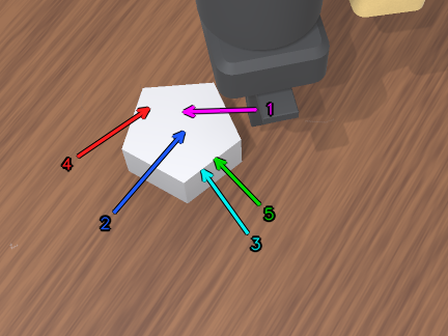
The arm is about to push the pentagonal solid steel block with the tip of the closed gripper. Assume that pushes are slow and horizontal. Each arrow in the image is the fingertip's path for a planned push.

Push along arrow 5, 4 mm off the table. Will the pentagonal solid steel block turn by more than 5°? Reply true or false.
true
